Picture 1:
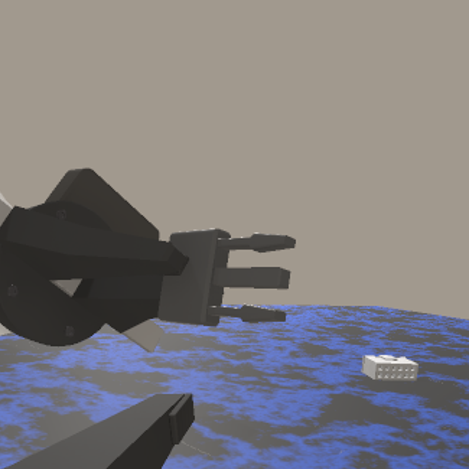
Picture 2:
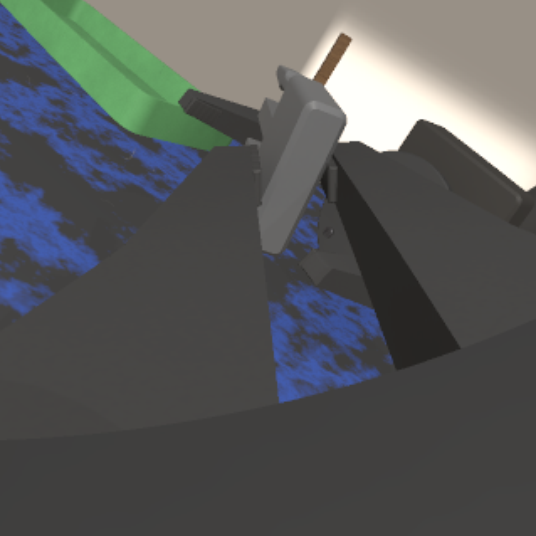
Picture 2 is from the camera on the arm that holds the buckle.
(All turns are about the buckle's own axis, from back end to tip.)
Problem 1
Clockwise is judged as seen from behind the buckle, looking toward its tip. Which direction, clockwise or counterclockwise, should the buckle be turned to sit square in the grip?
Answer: counterclockwise
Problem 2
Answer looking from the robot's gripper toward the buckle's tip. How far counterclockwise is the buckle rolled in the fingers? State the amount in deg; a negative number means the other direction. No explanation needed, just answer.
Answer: -24
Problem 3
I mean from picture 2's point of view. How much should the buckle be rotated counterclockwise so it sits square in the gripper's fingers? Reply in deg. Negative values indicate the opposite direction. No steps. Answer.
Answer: 24
